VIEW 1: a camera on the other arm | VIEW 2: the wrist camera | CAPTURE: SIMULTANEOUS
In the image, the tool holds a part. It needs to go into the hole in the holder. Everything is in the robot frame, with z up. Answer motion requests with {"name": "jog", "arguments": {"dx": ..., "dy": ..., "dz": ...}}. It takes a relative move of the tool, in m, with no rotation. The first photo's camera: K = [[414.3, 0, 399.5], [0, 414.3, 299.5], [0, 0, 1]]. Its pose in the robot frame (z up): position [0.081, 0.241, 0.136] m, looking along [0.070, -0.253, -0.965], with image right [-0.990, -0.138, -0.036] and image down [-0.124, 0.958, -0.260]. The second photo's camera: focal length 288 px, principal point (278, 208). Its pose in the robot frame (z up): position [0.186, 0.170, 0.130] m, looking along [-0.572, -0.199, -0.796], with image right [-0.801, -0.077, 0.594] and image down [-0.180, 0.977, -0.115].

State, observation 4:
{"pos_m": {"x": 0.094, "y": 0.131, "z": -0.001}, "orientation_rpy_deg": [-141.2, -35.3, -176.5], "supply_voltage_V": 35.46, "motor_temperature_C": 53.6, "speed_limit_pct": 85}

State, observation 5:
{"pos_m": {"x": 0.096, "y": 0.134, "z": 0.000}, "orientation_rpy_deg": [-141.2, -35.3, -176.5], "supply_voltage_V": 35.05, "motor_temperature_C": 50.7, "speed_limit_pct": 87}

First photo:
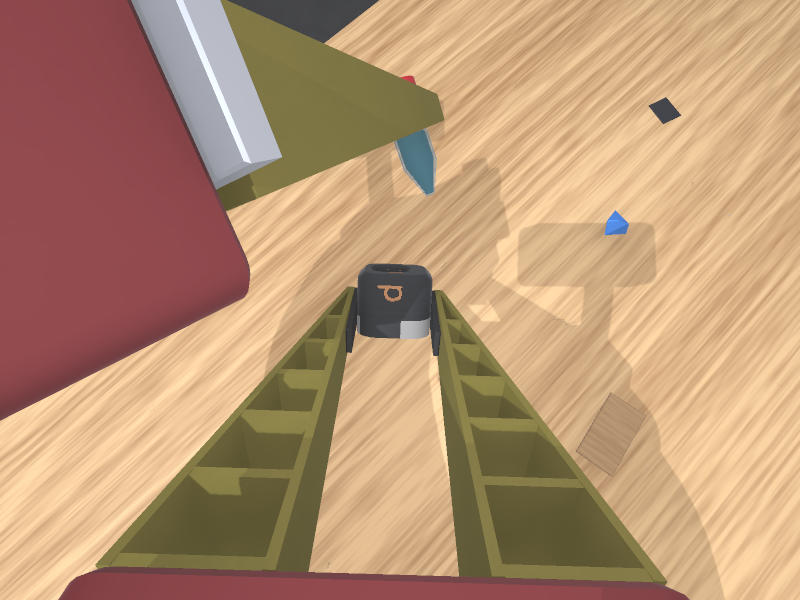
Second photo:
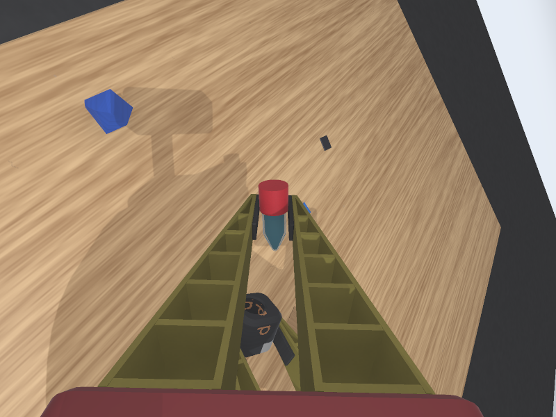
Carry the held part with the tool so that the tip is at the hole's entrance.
{"name": "jog", "arguments": {"dx": 0.011, "dy": 0.031, "dz": -0.001}}
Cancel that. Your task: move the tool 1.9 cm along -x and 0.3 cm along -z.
{"name": "jog", "arguments": {"dx": -0.019, "dy": 0.000, "dz": -0.003}}
